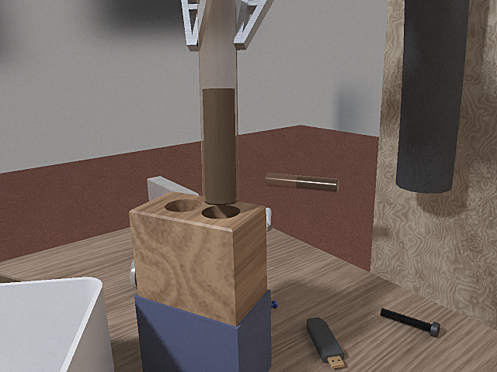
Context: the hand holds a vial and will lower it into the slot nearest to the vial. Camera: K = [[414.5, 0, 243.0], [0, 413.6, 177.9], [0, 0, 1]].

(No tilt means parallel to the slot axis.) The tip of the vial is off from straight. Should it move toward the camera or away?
away

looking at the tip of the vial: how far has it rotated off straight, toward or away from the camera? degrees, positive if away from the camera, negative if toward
-7°

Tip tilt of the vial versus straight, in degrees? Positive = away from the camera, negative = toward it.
-7°
